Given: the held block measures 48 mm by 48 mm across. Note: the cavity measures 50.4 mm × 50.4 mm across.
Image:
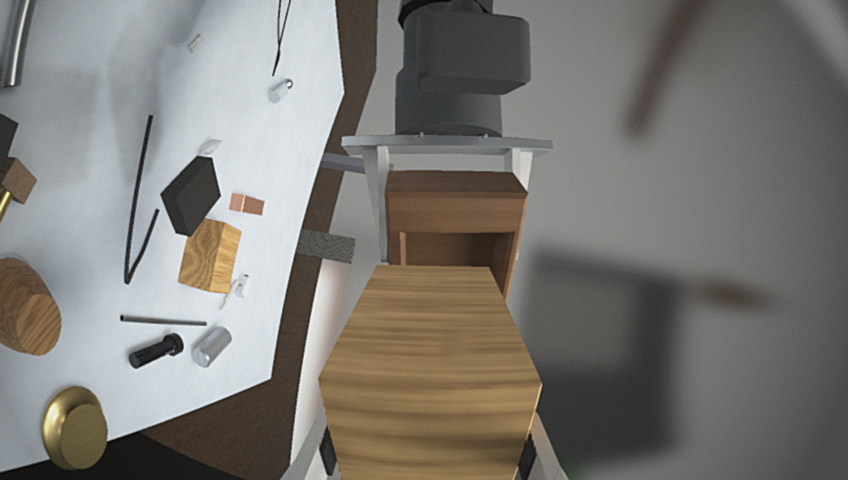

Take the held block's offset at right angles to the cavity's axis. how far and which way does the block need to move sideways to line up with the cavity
13 mm right
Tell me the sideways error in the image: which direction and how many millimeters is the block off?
Left, 13 mm
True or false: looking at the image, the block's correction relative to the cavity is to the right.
True
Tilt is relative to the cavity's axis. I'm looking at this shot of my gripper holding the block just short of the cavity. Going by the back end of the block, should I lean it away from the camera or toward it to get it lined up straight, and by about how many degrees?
Away from the camera, 19°
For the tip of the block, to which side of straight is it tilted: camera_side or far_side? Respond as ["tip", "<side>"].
["tip", "far_side"]
